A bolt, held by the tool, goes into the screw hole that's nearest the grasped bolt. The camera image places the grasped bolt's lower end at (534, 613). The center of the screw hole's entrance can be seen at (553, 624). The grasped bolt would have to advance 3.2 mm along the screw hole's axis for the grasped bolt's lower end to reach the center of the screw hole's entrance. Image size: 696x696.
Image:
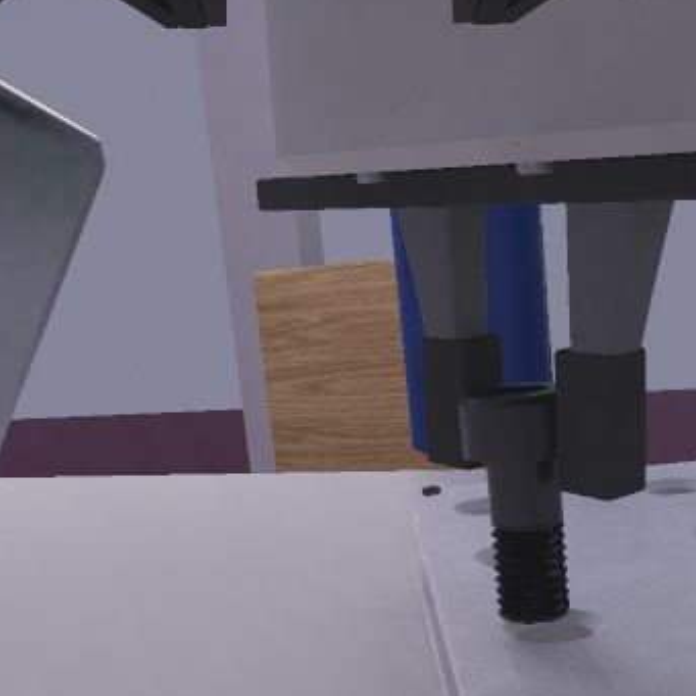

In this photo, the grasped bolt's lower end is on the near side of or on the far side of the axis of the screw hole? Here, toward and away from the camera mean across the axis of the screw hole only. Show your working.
Tip at (534, 613), screw hole at (553, 624)
Gap along the axis ≈ 3.2 mm
Pushed straight in, it lands at (535, 631)
Its miss has a component of 5.9 px to the near side
Scale that way ≈ 2.02 px/mm
Offset = 5.9 / 2.02 = 2.9 mm
So: Near side
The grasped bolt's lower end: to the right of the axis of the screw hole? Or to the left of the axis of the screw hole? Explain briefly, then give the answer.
Tip at (534, 613), screw hole at (553, 624)
Gap along the axis ≈ 3.2 mm
Pushed straight in, it lands at (535, 631)
Its miss has a component of 18.4 px left
Scale that way ≈ 6.12 px/mm
Offset = 18.4 / 6.12 = 3.0 mm
So: Left
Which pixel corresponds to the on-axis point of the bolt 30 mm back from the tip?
(520, 433)
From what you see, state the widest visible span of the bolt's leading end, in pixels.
71 px
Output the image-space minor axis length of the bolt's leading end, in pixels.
23 px
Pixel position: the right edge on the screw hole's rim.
(593, 622)
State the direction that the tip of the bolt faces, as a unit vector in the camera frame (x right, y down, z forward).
[0.11, 0.97, 0.21]
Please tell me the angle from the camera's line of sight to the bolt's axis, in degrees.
71 degrees
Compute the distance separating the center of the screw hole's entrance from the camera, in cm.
20.2 cm
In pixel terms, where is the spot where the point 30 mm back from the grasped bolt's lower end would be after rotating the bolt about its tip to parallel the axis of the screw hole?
(520, 433)
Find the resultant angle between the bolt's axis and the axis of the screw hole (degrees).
0 degrees
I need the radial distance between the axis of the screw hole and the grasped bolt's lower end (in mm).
4.2 mm
